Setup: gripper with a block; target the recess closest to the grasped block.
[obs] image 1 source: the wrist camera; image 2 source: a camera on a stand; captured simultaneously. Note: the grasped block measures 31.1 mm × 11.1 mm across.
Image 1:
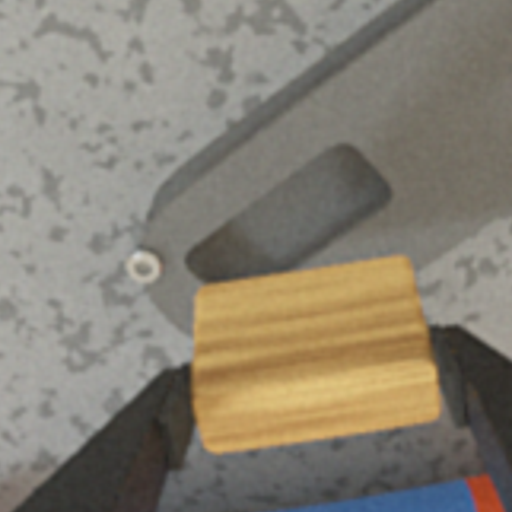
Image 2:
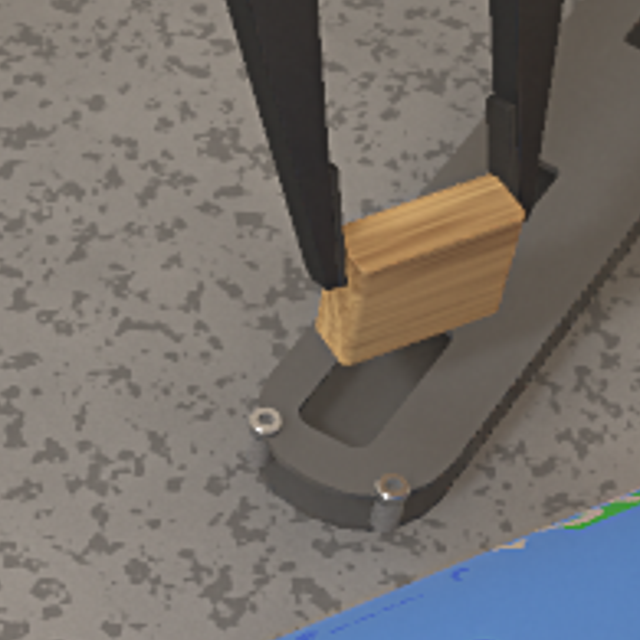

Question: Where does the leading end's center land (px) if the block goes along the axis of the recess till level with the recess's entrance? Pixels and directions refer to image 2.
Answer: (392, 379)
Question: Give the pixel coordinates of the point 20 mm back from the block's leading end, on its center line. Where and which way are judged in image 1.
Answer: (316, 394)
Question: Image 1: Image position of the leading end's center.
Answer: (307, 300)
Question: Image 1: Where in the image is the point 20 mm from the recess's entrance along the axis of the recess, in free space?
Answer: (292, 306)
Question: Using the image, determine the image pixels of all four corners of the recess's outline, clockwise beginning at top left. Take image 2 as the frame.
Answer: (389, 297), (459, 331), (363, 453), (291, 416)
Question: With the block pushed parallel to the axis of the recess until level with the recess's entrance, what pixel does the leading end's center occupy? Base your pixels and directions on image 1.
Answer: (301, 238)
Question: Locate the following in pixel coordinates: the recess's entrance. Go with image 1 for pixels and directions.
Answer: (286, 228)
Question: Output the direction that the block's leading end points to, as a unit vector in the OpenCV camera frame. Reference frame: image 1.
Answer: [-0.06, -0.51, 0.86]
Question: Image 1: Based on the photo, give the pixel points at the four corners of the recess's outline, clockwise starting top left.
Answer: (175, 259), (345, 134), (401, 197), (235, 312)
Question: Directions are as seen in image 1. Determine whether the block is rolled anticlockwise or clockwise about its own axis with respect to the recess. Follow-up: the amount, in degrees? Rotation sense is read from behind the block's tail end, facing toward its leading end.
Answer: clockwise, 30.2°
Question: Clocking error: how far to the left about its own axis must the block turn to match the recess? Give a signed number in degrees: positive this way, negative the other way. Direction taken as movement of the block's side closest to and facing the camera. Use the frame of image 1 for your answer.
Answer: 30.2
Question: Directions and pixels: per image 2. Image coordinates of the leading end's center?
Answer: (407, 317)
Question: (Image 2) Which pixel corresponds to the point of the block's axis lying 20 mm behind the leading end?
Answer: (426, 234)
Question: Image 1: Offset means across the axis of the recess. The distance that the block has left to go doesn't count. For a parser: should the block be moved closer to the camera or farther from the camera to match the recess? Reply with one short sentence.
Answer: It should be moved closer to the camera.
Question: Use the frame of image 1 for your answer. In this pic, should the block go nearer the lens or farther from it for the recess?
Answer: Nearer
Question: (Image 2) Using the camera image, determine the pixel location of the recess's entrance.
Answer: (376, 373)
